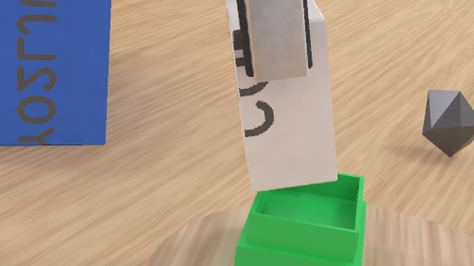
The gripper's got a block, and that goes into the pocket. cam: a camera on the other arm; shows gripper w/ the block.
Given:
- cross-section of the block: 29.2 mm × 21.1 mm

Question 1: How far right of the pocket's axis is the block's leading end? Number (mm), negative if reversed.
-7.1
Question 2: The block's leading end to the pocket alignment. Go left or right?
Right
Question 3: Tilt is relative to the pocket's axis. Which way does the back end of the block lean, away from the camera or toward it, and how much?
Toward the camera, 4.3 degrees.
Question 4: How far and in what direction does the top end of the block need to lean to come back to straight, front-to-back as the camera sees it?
4.3° away from the camera
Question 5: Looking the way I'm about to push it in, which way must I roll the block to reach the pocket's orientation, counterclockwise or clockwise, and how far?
Clockwise, 13.9°.
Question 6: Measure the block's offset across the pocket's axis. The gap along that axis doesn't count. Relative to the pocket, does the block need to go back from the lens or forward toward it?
Forward toward the lens, 1.2 mm.
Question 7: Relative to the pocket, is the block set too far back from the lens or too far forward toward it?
Too far back from the lens, 1.2 mm.
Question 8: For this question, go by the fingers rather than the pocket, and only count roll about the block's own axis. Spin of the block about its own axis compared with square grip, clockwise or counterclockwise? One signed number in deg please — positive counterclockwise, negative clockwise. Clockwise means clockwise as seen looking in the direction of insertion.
0.0
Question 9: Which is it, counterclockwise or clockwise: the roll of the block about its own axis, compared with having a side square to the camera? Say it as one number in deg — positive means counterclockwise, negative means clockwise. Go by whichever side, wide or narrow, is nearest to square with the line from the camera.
4.3
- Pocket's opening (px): (310, 194)
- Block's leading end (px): (288, 162)
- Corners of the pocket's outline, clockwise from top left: (273, 163), (359, 177), (354, 230), (255, 212)
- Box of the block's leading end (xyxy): [246, 135, 335, 192]
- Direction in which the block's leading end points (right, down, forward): [0.13, 0.89, 0.44]
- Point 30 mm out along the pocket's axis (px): (327, 85)
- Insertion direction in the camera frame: [-0.10, 0.91, 0.40]
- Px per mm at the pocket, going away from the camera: 1.6
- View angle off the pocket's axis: 65.4°
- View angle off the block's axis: 63.9°
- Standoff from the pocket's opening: 7.6 mm
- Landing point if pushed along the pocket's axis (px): (284, 188)
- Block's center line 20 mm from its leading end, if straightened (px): (298, 89)
